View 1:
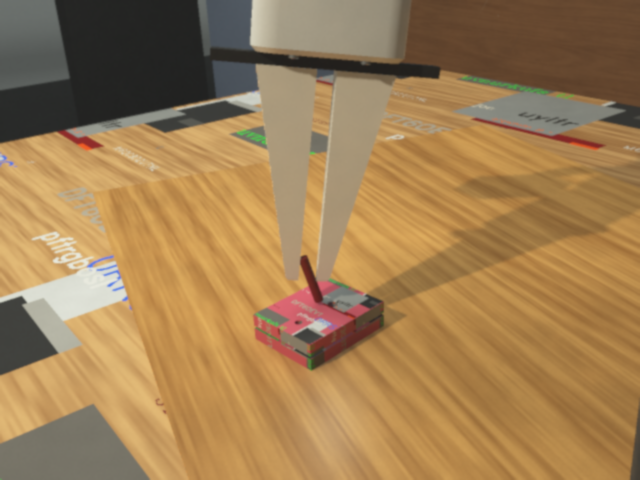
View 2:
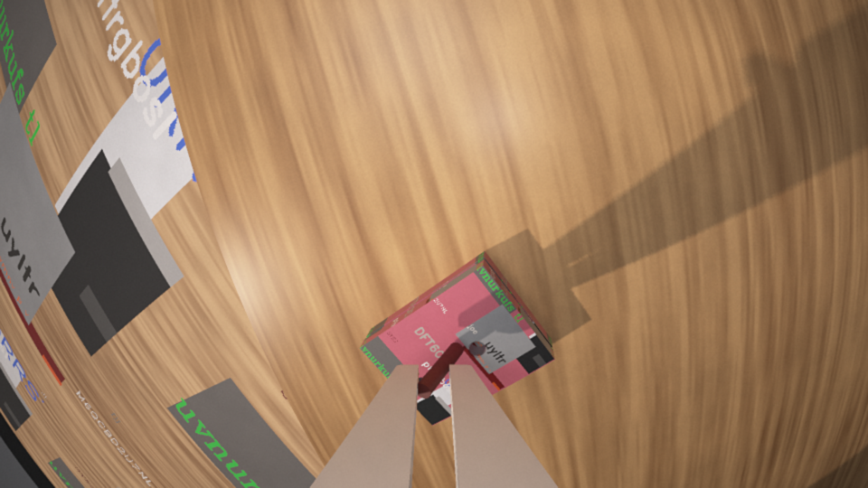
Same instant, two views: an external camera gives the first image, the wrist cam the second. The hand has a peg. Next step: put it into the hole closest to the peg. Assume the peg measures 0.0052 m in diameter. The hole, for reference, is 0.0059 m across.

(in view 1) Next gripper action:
Swing the peg's tail end 15.6 degrees to the right, pivoting on its tip. Move the peg 7.2 mm to the right. Then guide it straight in.
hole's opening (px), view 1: x=332, y=303
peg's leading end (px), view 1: x=319, y=300
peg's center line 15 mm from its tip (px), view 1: x=310, y=277
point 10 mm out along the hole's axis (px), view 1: x=331, y=287
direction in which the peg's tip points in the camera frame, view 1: [0.31, 0.85, 0.42]
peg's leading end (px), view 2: x=456, y=348
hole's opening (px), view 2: x=477, y=349
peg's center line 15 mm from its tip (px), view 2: x=439, y=370
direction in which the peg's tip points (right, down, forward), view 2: [0.41, -0.25, 0.88]
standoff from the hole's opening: 2.3 mm
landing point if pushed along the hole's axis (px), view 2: x=457, y=345
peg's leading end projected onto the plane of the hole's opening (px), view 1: x=319, y=303

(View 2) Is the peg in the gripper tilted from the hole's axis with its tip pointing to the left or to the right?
right

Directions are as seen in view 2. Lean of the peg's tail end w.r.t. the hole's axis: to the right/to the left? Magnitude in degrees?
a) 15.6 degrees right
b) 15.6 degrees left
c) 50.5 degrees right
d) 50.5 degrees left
b
